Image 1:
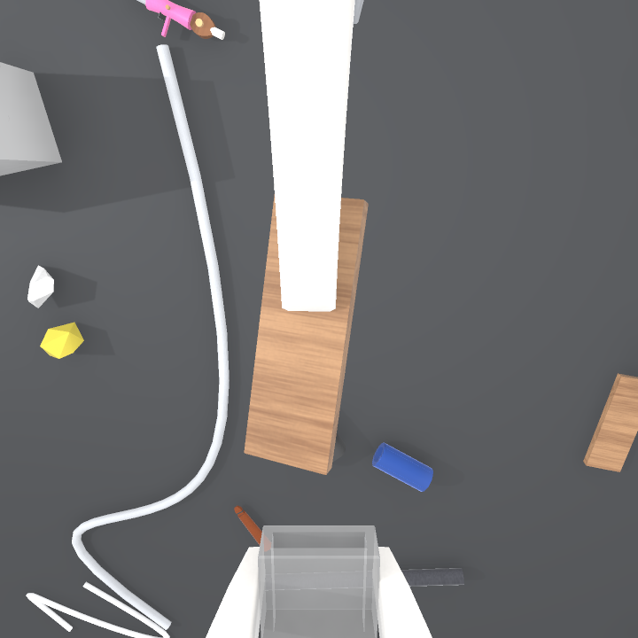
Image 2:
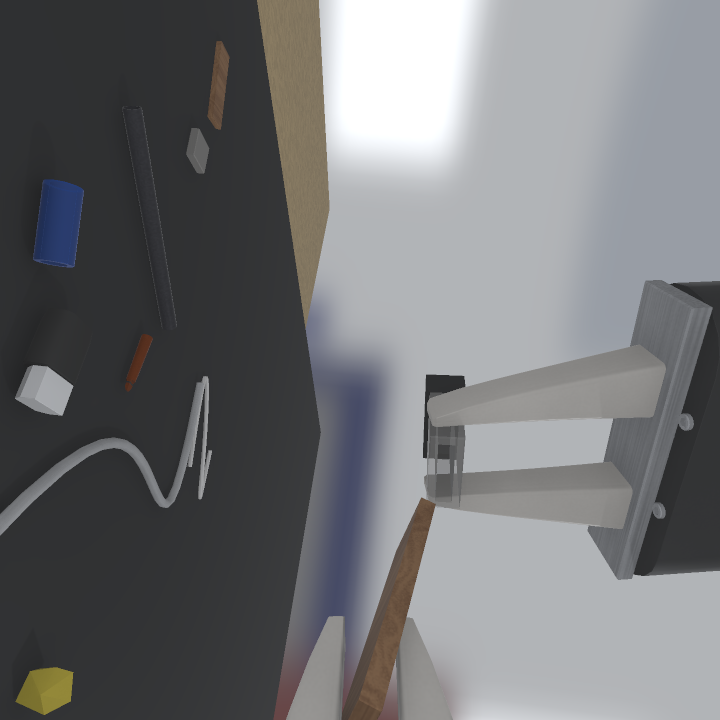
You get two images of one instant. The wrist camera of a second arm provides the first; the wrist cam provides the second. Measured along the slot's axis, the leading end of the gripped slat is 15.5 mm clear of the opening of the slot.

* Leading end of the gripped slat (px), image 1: (287, 461)
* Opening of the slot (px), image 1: (318, 539)
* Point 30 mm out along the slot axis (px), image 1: (318, 424)
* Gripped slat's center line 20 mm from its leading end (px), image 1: (297, 381)
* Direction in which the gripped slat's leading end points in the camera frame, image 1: [-0.13, 0.99, 0.11]
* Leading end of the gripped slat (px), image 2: (415, 528)
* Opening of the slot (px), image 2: (445, 474)
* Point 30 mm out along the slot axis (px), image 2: (447, 549)
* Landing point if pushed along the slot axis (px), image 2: (416, 492)
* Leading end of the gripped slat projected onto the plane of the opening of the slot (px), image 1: (288, 515)
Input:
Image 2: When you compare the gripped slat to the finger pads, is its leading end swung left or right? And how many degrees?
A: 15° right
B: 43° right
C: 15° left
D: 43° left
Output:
A
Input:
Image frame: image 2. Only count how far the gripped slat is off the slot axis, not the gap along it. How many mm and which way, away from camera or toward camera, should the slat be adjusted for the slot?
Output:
7 mm toward the camera.
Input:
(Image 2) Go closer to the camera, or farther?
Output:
Closer.
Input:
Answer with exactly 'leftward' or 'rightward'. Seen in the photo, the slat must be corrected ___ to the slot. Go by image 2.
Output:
rightward
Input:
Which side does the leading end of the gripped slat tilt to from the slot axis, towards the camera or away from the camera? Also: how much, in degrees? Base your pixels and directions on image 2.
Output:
8° away
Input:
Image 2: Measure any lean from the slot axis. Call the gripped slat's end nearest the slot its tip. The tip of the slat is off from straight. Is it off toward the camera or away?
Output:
away
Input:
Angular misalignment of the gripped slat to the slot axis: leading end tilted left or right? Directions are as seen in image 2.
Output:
Right
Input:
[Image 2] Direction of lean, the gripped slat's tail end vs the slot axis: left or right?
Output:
Left
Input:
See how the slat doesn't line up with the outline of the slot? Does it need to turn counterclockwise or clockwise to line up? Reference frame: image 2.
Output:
counterclockwise
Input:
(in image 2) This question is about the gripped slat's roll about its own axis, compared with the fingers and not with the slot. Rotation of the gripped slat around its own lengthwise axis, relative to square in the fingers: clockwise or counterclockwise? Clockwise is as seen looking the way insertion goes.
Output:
Clockwise
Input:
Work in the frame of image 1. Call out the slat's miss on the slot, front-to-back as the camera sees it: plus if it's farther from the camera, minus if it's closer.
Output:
+9 mm
